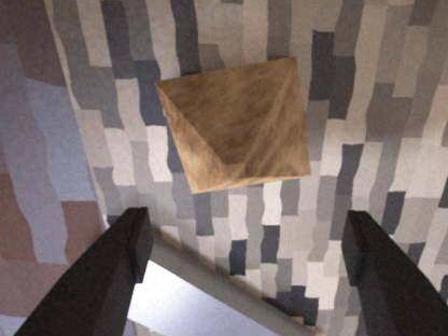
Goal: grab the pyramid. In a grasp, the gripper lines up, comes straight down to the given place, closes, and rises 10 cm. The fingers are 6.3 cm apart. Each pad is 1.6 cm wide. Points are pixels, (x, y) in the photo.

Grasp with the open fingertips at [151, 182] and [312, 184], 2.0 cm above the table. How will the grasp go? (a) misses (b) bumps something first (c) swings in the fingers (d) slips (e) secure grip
d
